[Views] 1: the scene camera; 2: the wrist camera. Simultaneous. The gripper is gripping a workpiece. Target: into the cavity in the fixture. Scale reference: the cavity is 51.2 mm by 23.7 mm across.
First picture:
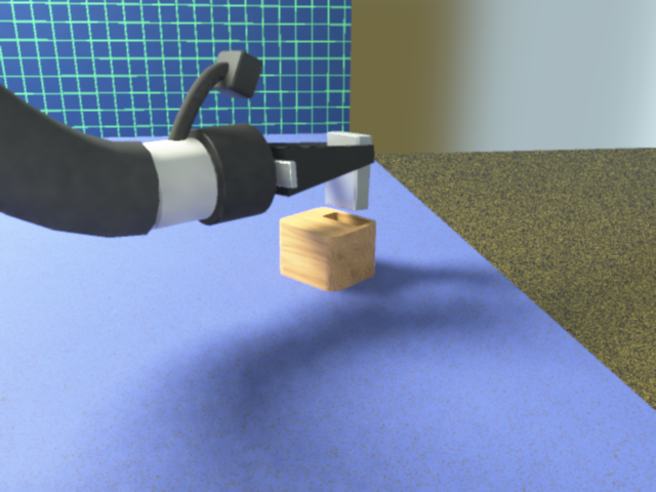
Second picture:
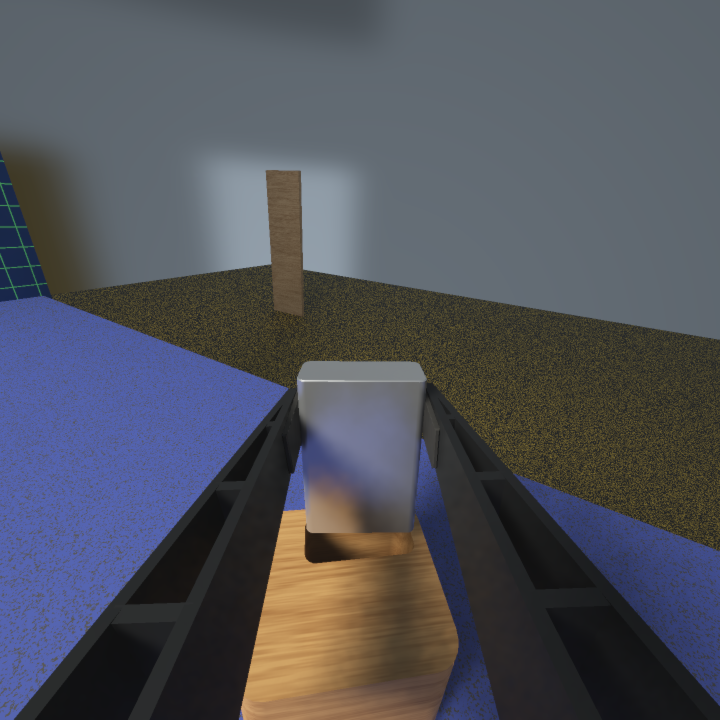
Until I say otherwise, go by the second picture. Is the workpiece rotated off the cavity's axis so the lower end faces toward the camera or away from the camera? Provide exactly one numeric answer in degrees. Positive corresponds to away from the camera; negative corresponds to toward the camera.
-4
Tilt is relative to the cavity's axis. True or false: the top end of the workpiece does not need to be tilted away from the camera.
True
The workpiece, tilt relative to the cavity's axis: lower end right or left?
Right
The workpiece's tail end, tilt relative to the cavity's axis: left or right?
Left
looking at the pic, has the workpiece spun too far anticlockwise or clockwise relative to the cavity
clockwise
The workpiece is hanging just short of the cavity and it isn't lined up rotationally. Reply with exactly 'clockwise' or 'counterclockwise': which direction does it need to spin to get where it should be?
counterclockwise
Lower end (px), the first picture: (346, 205)
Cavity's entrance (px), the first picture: (346, 218)
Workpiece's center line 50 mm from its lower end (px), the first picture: (348, 156)
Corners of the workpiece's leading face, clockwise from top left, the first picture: (324, 202), (338, 201), (368, 209), (354, 211)
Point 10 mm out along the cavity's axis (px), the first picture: (346, 209)
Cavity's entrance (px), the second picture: (358, 534)
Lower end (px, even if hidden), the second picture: (360, 515)
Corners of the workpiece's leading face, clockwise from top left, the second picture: (312, 499), (407, 499), (413, 532), (306, 532)
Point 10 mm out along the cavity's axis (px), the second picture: (359, 520)
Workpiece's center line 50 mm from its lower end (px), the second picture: (361, 421)
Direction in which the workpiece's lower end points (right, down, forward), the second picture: [-0.01, 0.93, 0.35]
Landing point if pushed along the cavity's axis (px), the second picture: (358, 535)
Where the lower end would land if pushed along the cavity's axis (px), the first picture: (346, 218)
